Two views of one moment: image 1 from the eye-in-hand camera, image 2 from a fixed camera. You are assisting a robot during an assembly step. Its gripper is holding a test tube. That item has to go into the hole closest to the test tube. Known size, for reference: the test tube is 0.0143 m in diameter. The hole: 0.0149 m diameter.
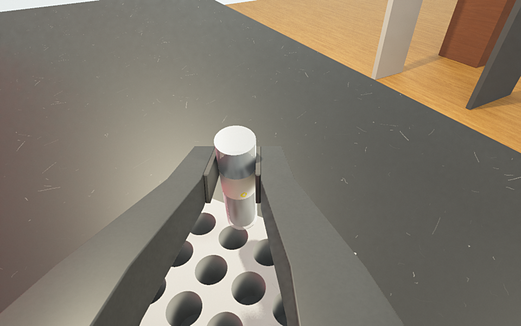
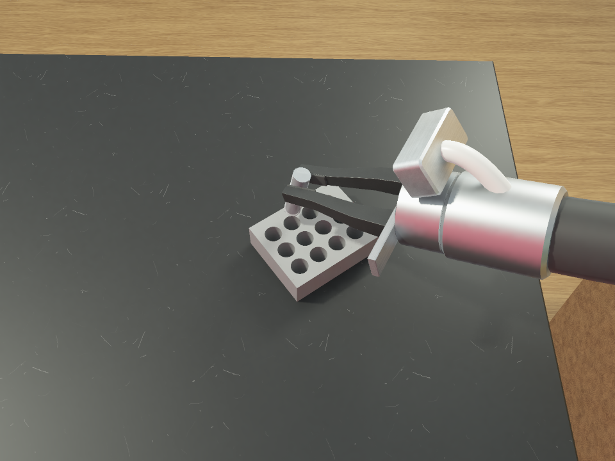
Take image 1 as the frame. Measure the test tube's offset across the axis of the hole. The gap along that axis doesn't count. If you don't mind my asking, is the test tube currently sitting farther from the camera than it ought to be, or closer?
farther

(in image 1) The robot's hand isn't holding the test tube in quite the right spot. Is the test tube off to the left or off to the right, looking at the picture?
It's off to the right.

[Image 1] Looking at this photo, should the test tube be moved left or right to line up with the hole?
It should be moved left.

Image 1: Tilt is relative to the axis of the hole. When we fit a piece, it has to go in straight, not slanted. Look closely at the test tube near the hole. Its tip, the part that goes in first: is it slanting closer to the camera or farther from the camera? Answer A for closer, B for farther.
B

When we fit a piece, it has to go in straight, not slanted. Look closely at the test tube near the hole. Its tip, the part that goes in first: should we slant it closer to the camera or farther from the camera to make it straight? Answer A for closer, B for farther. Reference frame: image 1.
A

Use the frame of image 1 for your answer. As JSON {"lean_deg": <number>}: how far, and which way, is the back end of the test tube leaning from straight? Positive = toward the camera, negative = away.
{"lean_deg": 9}
